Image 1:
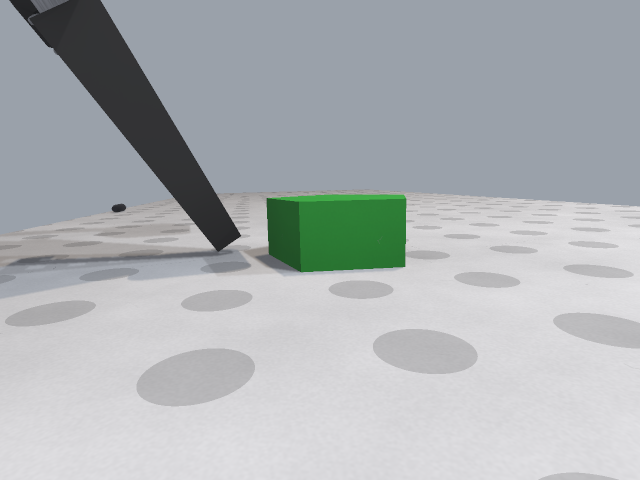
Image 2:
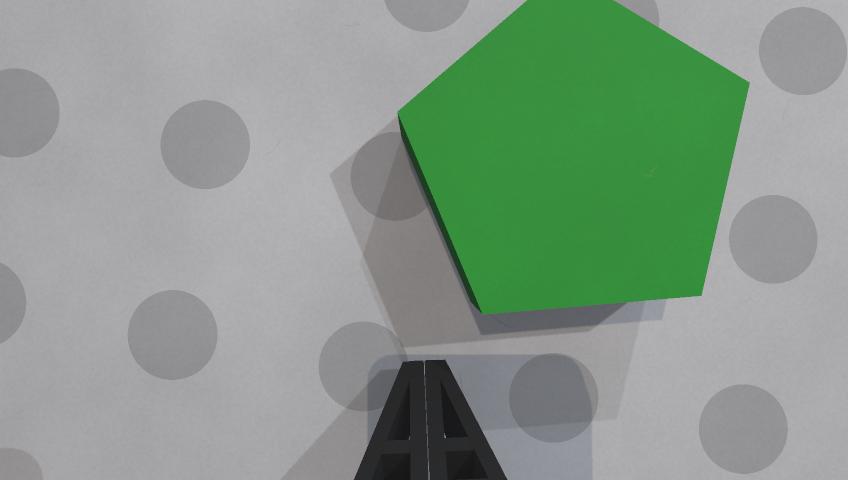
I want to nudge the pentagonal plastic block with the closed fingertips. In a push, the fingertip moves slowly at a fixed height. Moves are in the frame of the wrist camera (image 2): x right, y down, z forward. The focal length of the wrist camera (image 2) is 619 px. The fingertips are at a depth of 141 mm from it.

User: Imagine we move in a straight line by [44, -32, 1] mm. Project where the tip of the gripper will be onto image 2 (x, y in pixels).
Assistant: [618, 242]

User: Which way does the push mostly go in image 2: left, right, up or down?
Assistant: right

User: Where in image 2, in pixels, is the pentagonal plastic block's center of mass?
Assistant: [562, 164]

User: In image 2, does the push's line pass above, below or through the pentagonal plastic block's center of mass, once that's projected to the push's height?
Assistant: Below it

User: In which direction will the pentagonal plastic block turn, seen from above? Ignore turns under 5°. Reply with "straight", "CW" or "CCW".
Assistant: CCW
